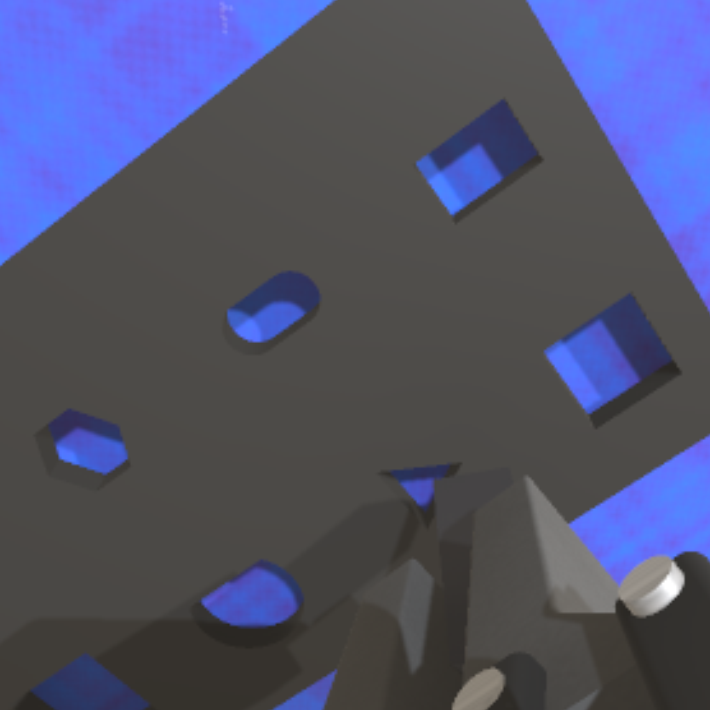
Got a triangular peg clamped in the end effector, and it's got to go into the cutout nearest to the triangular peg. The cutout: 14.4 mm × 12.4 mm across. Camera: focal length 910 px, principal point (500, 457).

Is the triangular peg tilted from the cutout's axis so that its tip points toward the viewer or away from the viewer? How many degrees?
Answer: 0 degrees

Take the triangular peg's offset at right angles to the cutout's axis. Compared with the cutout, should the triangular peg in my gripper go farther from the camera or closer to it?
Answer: It should go farther from the camera.

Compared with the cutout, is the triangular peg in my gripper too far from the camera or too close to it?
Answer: It's too close to the camera.

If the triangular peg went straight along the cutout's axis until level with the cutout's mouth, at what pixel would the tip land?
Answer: (469, 462)

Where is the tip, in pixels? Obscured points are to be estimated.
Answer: (473, 490)

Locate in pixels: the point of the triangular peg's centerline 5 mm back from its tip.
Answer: (476, 506)

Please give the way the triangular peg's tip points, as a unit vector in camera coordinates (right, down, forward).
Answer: [-0.11, -0.46, 0.88]

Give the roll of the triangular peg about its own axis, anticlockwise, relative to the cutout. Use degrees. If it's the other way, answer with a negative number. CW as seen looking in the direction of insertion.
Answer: 4

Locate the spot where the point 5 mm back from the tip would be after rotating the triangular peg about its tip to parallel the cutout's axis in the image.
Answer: (476, 506)

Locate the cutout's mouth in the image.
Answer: (421, 488)

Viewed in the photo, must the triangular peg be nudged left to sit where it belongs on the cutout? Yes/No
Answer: Yes

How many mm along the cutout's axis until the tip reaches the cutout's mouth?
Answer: 9.5 mm

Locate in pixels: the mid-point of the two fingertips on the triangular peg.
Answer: (500, 601)

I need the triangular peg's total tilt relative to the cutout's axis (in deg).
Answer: 0 degrees
